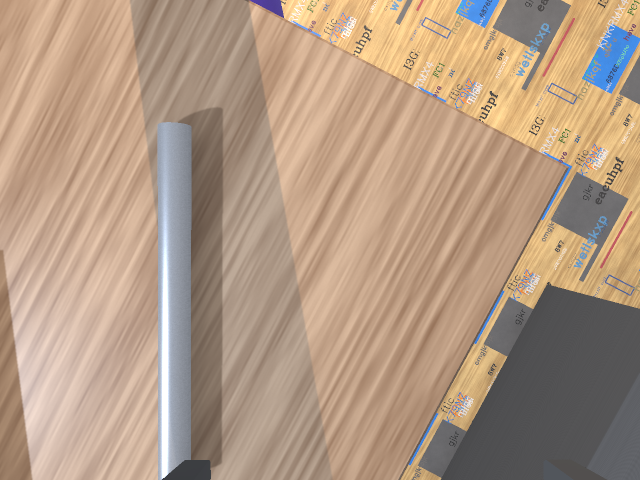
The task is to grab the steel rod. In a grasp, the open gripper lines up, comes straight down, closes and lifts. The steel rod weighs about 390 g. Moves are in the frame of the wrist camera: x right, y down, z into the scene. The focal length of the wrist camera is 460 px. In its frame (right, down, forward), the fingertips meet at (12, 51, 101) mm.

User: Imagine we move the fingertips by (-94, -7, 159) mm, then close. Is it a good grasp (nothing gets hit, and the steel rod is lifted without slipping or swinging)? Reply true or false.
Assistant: true

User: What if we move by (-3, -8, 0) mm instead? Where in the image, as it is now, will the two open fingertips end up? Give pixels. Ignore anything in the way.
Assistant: (195, 432) and (527, 432)

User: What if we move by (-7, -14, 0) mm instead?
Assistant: (180, 405) and (512, 404)

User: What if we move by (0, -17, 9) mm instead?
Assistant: (219, 382) and (524, 381)
